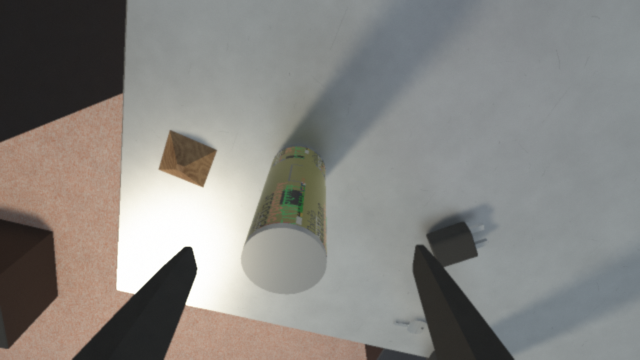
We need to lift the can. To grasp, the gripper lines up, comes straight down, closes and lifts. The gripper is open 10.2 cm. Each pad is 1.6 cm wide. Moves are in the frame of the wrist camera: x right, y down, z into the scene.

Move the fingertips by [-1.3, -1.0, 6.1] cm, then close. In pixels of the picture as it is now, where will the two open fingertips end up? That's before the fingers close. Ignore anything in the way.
[210, 220] and [366, 219]

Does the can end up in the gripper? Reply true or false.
true

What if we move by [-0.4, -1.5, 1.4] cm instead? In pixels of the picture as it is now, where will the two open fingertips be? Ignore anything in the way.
[196, 221] and [397, 220]

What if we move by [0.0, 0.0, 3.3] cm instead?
[217, 243] and [396, 242]

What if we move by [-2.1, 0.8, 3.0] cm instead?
[178, 259] and [360, 258]

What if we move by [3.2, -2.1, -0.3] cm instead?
[261, 213] and [485, 211]

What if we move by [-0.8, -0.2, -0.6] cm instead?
[173, 257] and [400, 255]

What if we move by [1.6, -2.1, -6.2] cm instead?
[167, 235] and [536, 232]

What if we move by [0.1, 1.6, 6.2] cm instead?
[232, 259] and [387, 258]
